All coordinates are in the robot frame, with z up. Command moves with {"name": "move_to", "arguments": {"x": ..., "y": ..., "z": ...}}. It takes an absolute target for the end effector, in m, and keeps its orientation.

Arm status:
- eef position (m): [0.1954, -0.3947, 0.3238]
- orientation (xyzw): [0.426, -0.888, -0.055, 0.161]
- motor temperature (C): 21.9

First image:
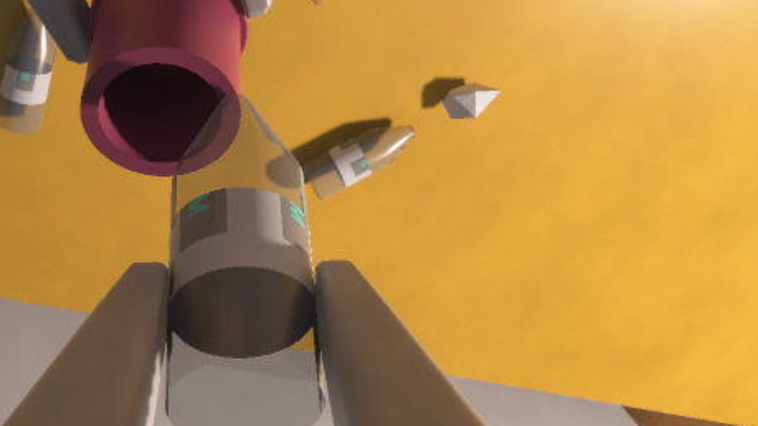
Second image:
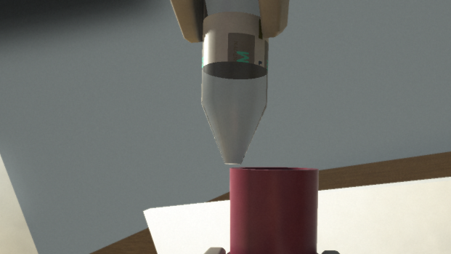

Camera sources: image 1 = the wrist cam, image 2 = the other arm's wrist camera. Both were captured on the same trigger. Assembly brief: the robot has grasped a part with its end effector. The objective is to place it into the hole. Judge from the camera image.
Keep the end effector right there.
{"name": "move_to", "arguments": {"x": 0.1954, "y": -0.3947, "z": 0.3238}}
